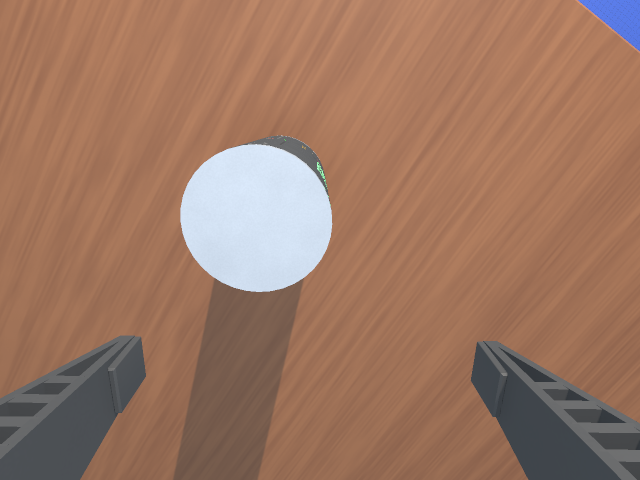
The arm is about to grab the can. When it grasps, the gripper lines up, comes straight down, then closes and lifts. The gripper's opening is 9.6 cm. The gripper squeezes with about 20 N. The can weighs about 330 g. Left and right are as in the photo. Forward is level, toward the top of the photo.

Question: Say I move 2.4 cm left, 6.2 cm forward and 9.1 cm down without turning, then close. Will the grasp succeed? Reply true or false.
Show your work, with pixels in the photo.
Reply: Open fingertips: [156, 128] and [361, 134]
Their height above the table: 9.7 cm
Way in: clear.
The fingers overlap it by 2.5 cm from their tips.
They meet a corner or a slope.
That's too steep for friction to hold.
Answer: false
